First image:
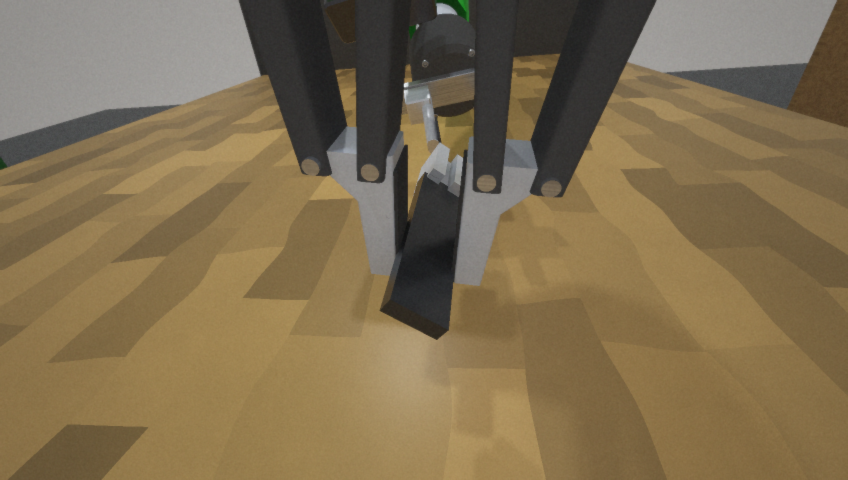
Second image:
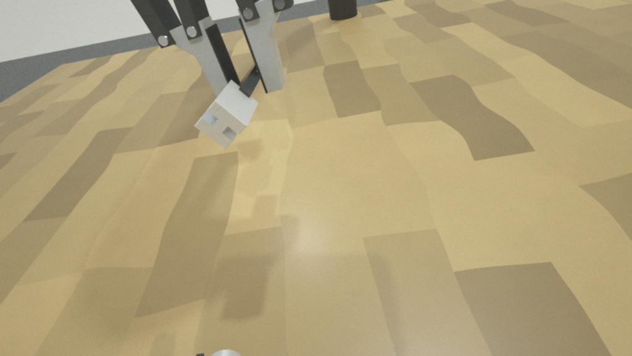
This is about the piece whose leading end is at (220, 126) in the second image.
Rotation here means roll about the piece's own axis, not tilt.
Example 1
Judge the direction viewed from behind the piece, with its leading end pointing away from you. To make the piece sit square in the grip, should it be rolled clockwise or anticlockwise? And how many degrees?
Anticlockwise, 31°
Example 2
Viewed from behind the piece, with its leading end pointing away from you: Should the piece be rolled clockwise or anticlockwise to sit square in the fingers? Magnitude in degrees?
Anticlockwise, 31°
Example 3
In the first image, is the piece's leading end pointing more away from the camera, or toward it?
Away
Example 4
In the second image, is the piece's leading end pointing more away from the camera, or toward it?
Toward
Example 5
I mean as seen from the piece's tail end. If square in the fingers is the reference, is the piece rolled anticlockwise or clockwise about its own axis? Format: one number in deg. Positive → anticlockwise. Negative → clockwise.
-31
